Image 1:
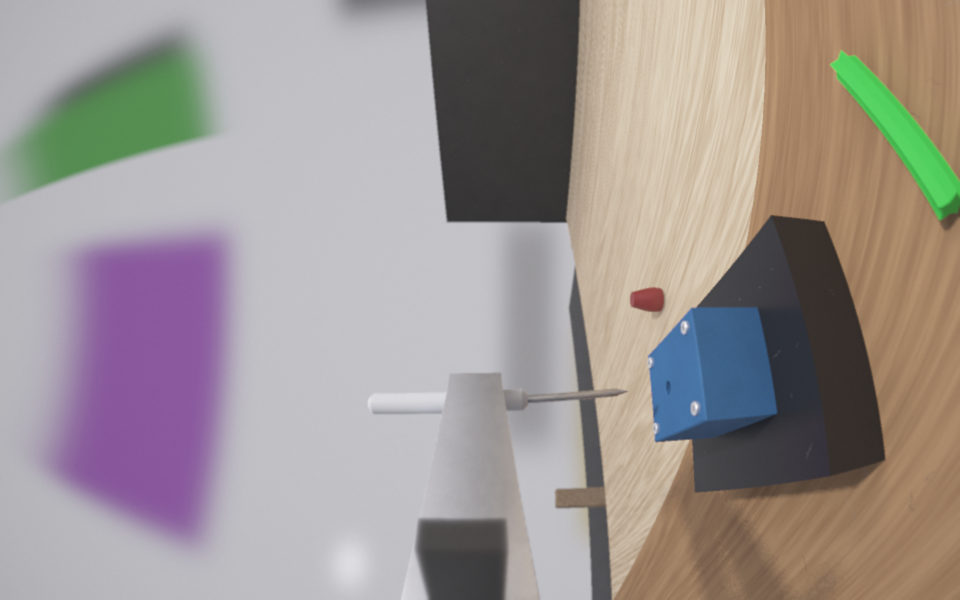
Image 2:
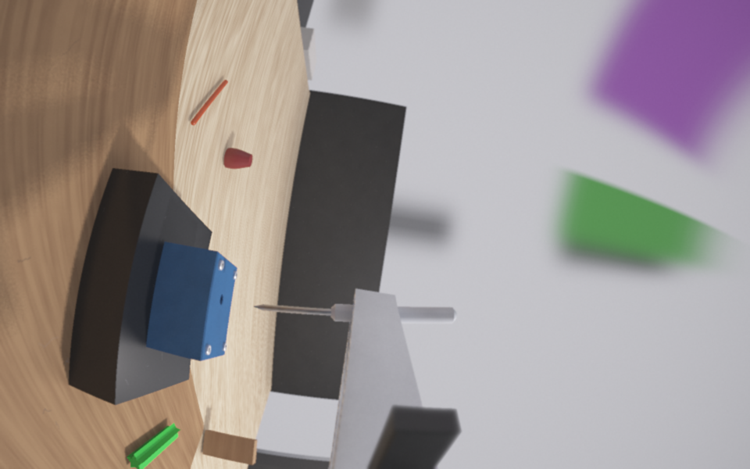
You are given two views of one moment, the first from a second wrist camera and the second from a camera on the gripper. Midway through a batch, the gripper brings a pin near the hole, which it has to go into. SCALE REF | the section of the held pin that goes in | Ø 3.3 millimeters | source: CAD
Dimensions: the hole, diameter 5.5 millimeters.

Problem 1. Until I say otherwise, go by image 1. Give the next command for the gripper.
Tilt the pin's back end 4° up in the image and 3° towards the camera, pivoting on its tip. Shift the pin 1.0 mm away from the camera. Then guide it straight in.
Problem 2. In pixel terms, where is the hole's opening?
(667, 388)
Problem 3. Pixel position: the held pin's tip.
(627, 391)
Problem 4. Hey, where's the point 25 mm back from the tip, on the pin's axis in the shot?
(565, 396)
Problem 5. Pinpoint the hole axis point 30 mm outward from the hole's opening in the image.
(597, 390)
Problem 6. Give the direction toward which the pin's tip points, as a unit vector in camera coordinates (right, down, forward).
[0.99, -0.07, -0.11]
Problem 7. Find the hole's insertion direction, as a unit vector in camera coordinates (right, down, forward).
[1.00, 0.01, -0.07]
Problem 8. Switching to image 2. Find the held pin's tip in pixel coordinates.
(253, 306)
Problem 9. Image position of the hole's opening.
(221, 299)
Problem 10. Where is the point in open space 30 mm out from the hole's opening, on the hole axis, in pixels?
(277, 308)
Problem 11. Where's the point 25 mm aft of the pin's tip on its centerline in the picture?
(301, 310)
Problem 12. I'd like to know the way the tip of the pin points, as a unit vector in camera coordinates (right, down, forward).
[-0.99, -0.06, -0.11]
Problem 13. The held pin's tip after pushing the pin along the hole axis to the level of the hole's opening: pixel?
(221, 300)
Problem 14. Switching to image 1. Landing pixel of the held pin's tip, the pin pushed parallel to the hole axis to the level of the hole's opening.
(668, 389)
